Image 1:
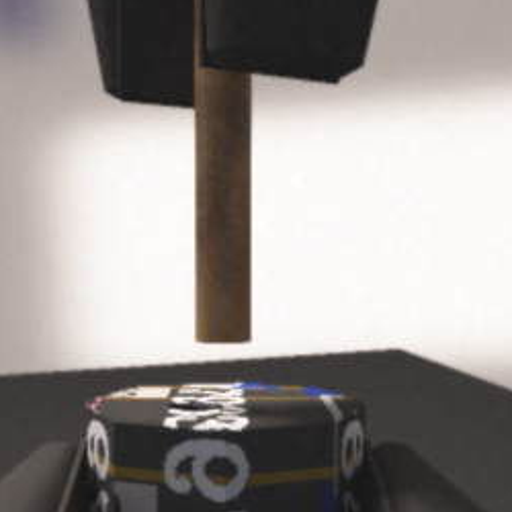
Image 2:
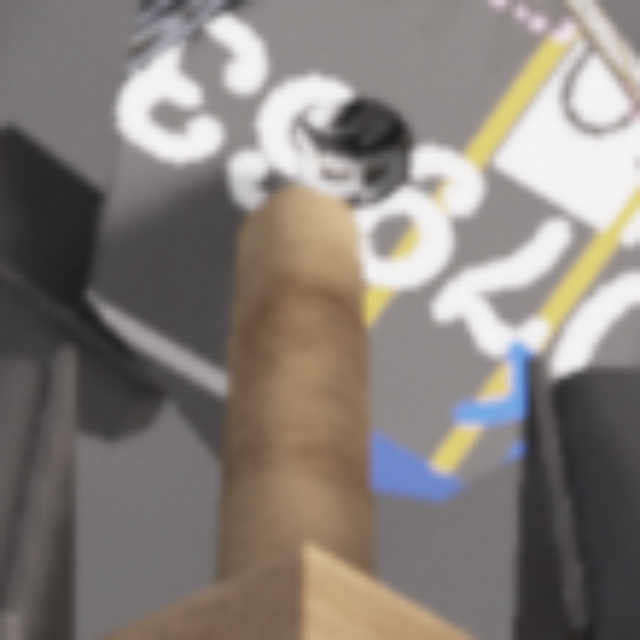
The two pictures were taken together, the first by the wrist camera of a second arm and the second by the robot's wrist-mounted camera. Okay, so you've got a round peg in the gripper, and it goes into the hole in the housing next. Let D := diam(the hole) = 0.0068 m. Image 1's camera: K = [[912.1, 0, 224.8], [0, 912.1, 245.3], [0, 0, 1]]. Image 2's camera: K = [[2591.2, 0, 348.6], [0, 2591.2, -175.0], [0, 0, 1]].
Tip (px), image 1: (223, 341)
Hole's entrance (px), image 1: (195, 406)
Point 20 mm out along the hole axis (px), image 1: (195, 232)
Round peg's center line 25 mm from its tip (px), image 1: (223, 122)
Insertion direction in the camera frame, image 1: [0.00, 1.00, -0.02]
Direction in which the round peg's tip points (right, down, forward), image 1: [0.00, 1.00, -0.02]
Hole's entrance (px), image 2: (354, 154)
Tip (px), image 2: (301, 245)
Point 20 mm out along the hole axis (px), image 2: (359, 318)
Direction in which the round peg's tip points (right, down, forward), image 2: [-0.01, -0.27, 0.96]
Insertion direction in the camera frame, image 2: [-0.01, -0.27, 0.96]
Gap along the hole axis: 7.6 mm
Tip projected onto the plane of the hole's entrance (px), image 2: (302, 187)
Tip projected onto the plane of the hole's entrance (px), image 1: (223, 408)

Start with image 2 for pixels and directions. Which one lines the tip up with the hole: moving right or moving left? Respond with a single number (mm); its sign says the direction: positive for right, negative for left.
2.9

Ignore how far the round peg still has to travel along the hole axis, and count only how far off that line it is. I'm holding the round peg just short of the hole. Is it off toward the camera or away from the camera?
It's off away from the camera.

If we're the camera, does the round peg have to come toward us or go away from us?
toward us

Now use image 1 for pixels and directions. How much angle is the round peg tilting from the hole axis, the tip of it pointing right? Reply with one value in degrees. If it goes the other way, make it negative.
0.0
